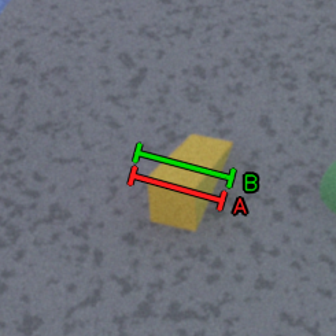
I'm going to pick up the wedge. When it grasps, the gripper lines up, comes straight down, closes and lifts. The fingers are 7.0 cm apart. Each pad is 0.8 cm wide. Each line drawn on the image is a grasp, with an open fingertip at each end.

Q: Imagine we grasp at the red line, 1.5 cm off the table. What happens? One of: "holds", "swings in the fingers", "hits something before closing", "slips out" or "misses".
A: holds
